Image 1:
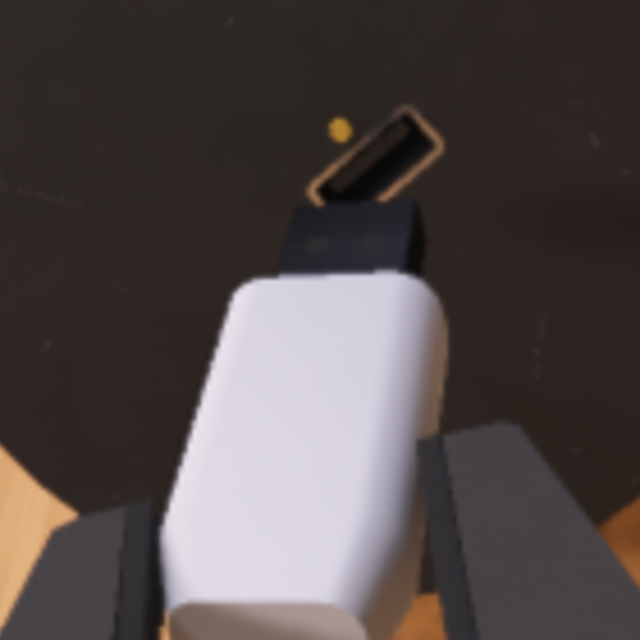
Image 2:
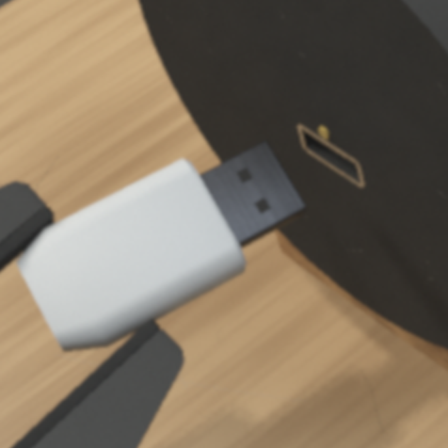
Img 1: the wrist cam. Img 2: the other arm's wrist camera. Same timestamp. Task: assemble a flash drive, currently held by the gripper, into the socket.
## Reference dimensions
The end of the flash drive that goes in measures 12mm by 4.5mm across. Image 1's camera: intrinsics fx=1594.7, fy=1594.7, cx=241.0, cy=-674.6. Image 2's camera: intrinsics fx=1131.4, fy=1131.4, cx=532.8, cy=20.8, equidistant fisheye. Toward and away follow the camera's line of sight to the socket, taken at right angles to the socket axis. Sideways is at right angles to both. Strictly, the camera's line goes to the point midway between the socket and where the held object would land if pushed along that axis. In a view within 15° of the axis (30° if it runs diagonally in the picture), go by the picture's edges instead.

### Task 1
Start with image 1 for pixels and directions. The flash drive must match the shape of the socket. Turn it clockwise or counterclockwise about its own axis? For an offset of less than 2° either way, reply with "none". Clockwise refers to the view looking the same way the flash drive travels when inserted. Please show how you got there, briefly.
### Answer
Across its tip, its midline runs from x=299, y=226 to x=422, y=219
Matched to the socket, that would run from x=313, y=253 to x=407, y=191
So it's rolled about 29° clockwise
So: counterclockwise

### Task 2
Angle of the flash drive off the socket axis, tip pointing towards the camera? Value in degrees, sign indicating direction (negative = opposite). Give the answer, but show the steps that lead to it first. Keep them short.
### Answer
Tip at x=360, y=222
30 mm back along its center line: x=300, y=500
If it were straight, that would be at x=378, y=459
The difference has a component of 43.7 px away from the camera
At about 12.95 px/mm, that's 43.7 / 12.95 = 3.4 mm
Its tail end leans asin(3.4 / 30) = 7° that way, so its tip points towards the camera
So: +7

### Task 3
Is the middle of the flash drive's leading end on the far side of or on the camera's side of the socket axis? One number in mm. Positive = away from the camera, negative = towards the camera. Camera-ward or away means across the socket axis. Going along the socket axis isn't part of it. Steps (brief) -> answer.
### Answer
Image 1: tip at x=360, y=222, socket at x=375, y=168
Image 2: tip at x=285, y=177, socket at x=330, y=155
Let g be the gap along the axis, d the offset away from image 1's camera, and s the offset to the right in image 1
s ≈ -1.9 mm
In image 1 it looks 4.4 mm out along the axis: 0.5 g + 0.87 d + 0.01 s = 4.4
In image 2 it looks 7.4 mm out along the axis: 0.92 g + 0.39 d - 0.01 s = 7.4
Solving: g = 7.8 mm, d = 0.6 mm
So: +0.6

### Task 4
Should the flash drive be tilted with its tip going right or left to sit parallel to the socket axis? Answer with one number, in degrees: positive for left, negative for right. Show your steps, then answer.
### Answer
Tip at x=360, y=222
30 mm back along its center line: x=300, y=500
If it were straight, that would be at x=378, y=459
The difference has a component of 81.9 px left
At about 13.24 px/mm, that's 81.9 / 13.24 = 6.2 mm
Its tail end leans asin(6.2 / 30) = 12° that way, so its tip points right
So: +12

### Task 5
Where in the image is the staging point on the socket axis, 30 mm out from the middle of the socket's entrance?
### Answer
x=396, y=378

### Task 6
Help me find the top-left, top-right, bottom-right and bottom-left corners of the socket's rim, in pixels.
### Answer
x=312, y=190, x=406, y=109, x=439, y=146, x=345, y=226

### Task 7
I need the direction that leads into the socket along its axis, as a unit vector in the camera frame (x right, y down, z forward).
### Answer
[0.03, -0.03, 1.00]

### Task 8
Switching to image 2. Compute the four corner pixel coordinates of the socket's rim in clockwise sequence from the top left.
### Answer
x=300, y=126, x=357, y=163, x=361, y=184, x=305, y=148

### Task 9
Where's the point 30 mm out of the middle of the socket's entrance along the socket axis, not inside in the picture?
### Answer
x=185, y=280

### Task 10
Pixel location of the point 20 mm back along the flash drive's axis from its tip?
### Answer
x=168, y=239

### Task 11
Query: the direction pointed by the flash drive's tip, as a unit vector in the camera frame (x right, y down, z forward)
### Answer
[0.78, -0.41, 0.47]

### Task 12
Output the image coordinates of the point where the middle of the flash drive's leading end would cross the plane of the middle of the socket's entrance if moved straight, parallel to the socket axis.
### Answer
x=321, y=147

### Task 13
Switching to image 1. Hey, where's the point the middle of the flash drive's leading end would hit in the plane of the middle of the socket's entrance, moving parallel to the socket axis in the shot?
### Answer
x=356, y=175
